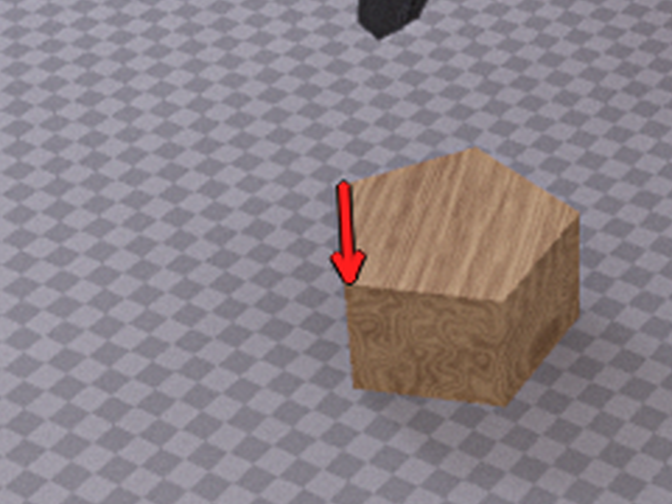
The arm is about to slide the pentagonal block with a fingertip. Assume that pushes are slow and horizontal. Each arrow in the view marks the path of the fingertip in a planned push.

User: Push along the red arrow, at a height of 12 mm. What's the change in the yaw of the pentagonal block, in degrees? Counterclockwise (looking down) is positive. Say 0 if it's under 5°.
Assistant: 29
